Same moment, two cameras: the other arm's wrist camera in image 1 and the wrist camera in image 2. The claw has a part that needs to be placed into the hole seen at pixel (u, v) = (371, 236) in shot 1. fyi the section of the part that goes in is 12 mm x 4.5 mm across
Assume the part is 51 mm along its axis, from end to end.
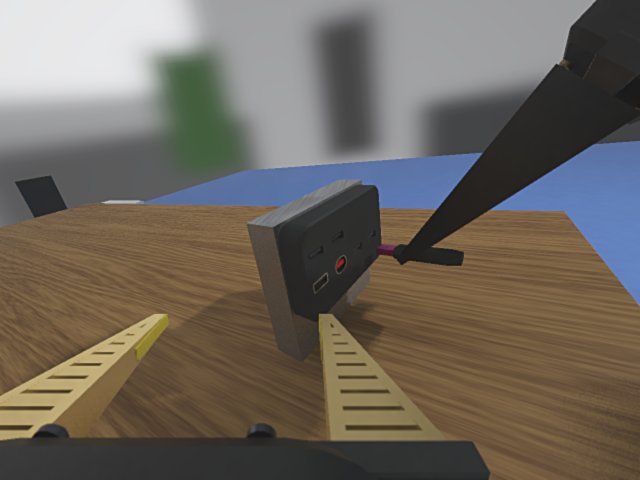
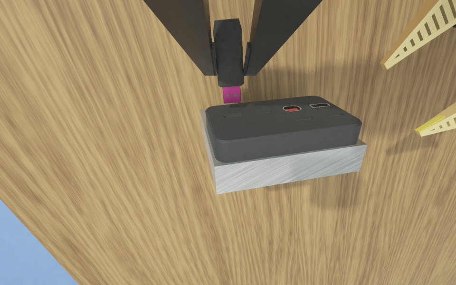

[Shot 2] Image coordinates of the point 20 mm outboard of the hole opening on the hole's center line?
[232, 85]
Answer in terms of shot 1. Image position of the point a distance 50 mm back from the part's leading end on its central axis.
[460, 258]
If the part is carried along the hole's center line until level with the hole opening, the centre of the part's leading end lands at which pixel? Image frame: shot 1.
[371, 247]
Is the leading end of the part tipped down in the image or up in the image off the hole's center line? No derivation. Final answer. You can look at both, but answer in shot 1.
Down
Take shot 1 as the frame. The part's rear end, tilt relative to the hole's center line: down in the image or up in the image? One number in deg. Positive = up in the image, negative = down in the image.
+2
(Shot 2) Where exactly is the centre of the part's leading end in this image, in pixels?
[232, 101]
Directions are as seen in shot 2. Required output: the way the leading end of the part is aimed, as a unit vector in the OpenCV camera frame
[0.08, 0.85, 0.51]
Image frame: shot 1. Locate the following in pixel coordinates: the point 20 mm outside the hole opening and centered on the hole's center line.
[399, 240]
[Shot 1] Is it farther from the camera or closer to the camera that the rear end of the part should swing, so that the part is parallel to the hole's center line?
Closer
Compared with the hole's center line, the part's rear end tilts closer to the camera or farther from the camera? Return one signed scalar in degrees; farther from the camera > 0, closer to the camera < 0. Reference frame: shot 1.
+2
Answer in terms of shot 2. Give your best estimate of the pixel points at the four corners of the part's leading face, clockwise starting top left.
[223, 101], [240, 100], [241, 102], [223, 103]
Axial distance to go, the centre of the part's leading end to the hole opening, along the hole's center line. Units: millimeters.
6 mm
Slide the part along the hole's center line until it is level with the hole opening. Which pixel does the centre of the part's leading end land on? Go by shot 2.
[232, 110]
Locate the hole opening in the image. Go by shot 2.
[232, 115]
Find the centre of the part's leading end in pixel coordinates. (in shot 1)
[379, 249]
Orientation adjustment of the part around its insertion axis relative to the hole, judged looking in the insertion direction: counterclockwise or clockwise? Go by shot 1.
counterclockwise
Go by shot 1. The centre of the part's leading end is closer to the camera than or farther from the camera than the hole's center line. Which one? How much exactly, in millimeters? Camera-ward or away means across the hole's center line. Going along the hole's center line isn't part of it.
Farther, 2 mm
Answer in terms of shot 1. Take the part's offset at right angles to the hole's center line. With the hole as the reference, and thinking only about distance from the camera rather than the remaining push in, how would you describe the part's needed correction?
Closer to the camera
